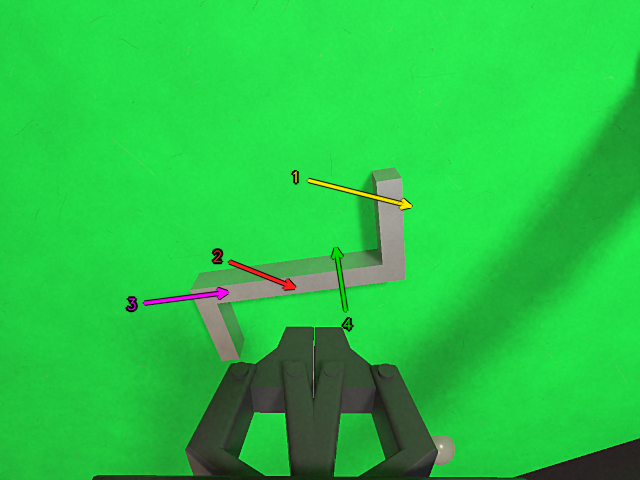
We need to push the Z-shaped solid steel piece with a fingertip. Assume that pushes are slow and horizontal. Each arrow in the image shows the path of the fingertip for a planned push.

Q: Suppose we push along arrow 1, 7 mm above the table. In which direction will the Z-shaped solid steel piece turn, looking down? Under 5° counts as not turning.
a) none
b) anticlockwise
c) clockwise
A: c

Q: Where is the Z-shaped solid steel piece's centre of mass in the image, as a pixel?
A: (297, 276)
